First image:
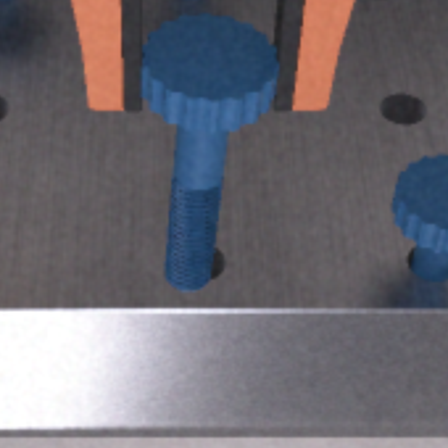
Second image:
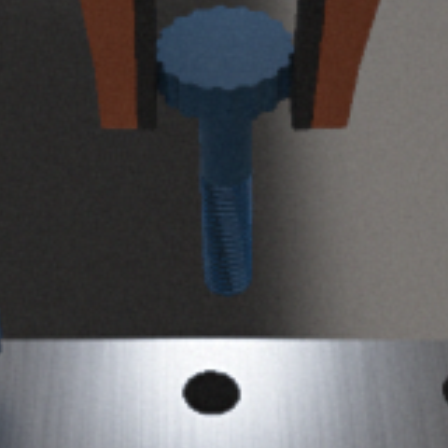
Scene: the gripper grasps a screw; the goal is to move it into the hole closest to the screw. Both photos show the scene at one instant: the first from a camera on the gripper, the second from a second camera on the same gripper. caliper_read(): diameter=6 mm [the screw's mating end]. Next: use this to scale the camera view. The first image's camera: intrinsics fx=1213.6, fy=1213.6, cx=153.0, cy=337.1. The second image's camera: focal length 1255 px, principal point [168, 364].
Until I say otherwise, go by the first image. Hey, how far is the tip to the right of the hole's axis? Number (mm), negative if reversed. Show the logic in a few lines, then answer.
Tip at [187, 275], hole at [199, 262]
Gap along the axis ≈ 8.9 mm
Pushed straight in, it lands at [186, 321]
Its miss has a component of 11.1 px left
Scale that way ≈ 7.46 px/mm
Offset = 11.1 / 7.46 = 1.5 mm
=> -1.5
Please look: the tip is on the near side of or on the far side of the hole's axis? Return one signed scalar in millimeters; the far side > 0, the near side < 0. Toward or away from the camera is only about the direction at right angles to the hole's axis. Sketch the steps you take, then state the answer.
The first image: tip at [187, 275], hole at [199, 262]
The second image: tip at [228, 280], hole at [211, 392]
Let g be the gap along the axis, d the offset away from the first image's camera, and s the offset to the right in the first image
s ≈ -1.5 mm
In the first image it looks -1.7 mm out along the axis: 0.68 g + 0.73 d = -1.7
In the second image it looks 13.9 mm out along the axis: 0.62 g - 0.79 d - 0.01 s = 13.9
Solving: g = 8.9 mm, d = -10.6 mm
=> -10.6
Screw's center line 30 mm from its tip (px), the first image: [207, 88]
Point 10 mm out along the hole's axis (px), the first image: [201, 209]
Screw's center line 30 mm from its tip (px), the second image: [225, 80]
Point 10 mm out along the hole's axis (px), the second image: [213, 339]
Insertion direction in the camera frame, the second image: [0.00, 0.64, 0.77]
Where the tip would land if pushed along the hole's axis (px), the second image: [225, 328]
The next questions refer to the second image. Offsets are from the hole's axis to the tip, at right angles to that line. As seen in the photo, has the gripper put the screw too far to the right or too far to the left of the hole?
It has put it too far to the right.
